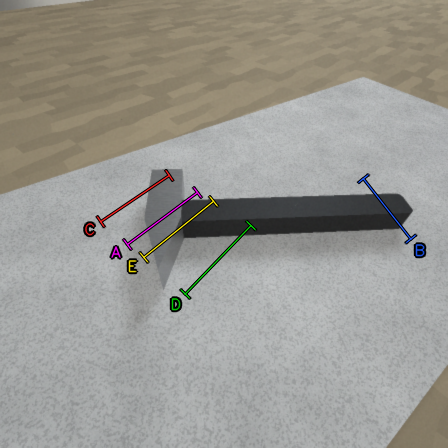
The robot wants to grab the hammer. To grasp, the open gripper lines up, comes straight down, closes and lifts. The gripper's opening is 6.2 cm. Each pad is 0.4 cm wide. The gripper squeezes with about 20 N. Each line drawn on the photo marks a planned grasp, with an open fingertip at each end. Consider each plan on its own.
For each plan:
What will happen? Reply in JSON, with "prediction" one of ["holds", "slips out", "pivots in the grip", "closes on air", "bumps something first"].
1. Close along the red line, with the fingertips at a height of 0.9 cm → {"prediction": "slips out"}
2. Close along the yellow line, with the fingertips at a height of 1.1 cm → {"prediction": "holds"}
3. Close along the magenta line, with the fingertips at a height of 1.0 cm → {"prediction": "holds"}
